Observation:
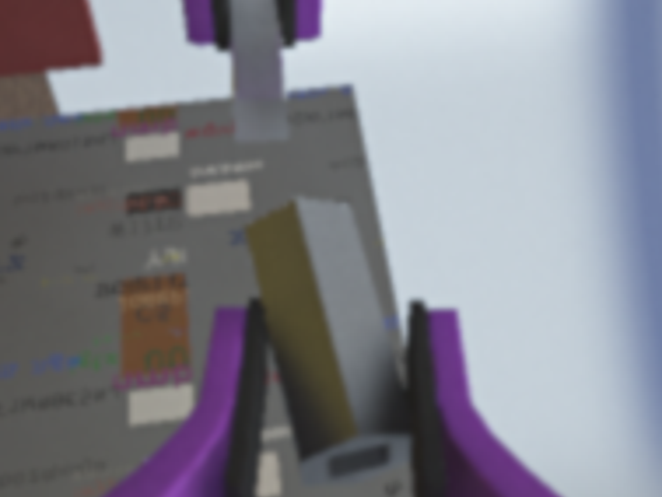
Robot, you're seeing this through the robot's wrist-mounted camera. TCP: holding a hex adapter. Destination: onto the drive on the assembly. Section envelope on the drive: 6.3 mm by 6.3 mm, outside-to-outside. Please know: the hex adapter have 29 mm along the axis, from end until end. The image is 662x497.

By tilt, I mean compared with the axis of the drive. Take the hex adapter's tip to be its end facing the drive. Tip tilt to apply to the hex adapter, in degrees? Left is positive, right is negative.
-8°

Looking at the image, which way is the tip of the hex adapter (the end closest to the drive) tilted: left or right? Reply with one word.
left

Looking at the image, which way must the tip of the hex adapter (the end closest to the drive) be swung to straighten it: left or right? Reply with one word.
right

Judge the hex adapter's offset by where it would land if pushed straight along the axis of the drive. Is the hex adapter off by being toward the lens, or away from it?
Away from the lens, 6 mm.

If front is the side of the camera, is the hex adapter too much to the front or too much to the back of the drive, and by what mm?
Too much to the back, 6 mm.

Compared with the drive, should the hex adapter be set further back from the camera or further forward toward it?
Further forward

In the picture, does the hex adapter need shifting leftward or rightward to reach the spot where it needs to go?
It needs shifting leftward.

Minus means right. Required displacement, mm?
3 mm

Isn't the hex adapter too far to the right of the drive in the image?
Yes

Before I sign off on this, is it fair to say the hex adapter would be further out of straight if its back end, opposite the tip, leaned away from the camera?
Yes

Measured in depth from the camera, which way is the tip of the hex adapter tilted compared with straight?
Toward the camera

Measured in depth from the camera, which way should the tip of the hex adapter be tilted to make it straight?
Away from the camera
